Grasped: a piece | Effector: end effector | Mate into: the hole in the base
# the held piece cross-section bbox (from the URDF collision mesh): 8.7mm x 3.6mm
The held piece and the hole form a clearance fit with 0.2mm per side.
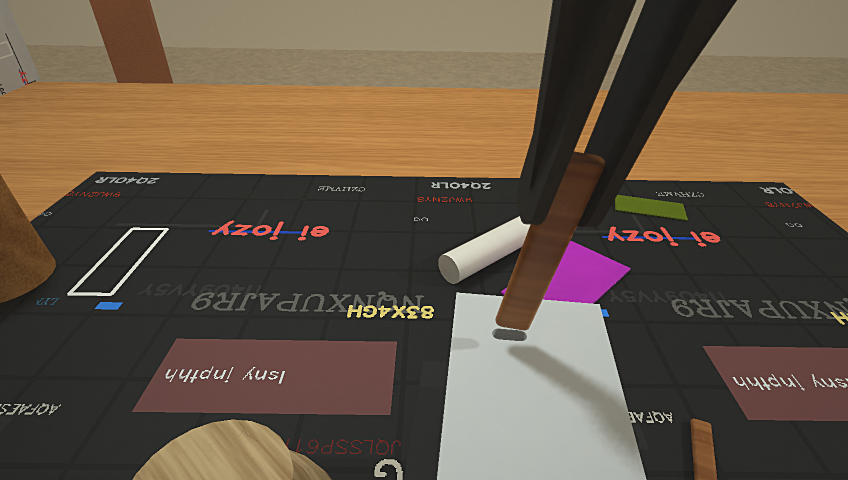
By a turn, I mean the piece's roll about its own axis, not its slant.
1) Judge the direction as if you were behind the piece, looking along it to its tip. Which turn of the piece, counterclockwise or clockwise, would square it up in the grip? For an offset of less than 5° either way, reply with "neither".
counterclockwise

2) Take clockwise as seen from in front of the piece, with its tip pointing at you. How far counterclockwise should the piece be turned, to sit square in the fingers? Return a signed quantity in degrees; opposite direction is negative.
-9.9

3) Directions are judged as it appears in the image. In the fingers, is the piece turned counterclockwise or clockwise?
clockwise

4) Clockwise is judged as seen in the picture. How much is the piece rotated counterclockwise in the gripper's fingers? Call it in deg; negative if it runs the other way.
-9.9
